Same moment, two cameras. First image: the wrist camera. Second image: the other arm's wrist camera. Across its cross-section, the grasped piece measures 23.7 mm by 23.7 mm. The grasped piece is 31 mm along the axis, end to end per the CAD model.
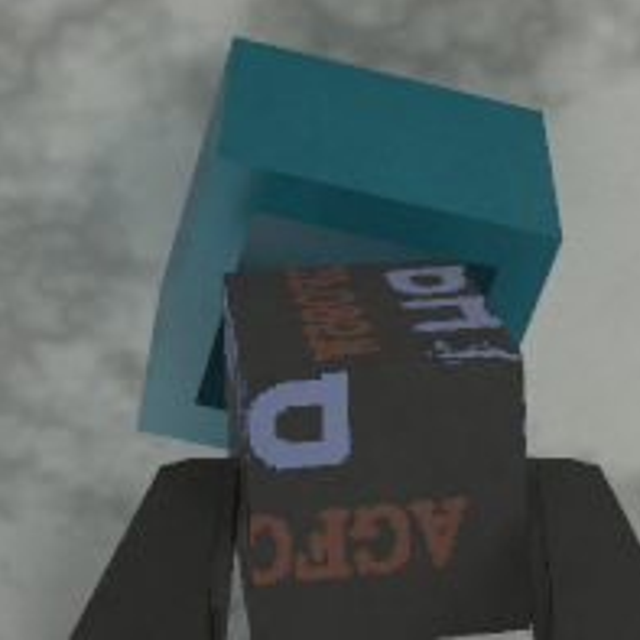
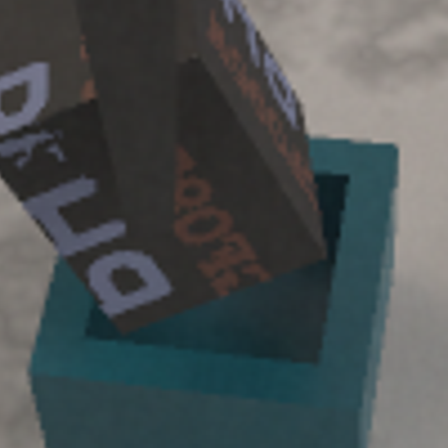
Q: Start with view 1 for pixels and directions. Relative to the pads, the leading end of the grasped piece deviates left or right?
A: Left

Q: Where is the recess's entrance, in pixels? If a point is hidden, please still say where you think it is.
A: (343, 337)

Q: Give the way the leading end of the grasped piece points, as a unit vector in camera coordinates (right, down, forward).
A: [-0.15, -0.05, 0.99]

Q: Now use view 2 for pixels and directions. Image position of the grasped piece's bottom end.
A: (214, 217)

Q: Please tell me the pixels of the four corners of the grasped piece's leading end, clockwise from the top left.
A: (113, 179), (302, 105), (326, 258), (122, 334)

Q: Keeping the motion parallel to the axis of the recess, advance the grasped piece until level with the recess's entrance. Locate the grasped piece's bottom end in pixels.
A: (217, 254)

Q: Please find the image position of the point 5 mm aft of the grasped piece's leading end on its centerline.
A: (195, 188)

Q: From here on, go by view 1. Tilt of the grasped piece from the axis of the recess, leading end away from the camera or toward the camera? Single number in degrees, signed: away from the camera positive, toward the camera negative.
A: 22

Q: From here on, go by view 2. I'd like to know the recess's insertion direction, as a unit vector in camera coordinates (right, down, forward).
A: [-0.04, 0.57, 0.82]

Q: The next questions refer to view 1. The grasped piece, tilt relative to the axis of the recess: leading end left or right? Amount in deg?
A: Left, 8°

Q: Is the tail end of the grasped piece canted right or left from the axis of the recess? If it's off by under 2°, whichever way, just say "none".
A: Right

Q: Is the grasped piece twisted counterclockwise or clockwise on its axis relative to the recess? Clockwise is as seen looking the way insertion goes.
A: Counterclockwise

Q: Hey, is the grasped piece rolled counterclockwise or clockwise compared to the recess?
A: Counterclockwise

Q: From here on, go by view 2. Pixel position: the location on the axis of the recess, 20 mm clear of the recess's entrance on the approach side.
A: (211, 142)

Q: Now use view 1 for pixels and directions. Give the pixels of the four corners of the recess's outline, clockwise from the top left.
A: (254, 210), (498, 267), (426, 455), (194, 404)

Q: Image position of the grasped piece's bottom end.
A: (343, 380)

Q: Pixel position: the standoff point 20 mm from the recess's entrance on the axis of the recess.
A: (340, 476)

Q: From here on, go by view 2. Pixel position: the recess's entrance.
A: (219, 254)

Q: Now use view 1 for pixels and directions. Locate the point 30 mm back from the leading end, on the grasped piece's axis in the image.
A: (387, 500)

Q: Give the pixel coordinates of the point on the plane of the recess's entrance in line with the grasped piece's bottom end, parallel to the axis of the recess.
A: (344, 335)

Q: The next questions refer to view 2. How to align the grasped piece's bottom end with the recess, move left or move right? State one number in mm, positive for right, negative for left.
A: 0

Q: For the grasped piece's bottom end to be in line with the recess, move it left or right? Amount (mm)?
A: 0 mm
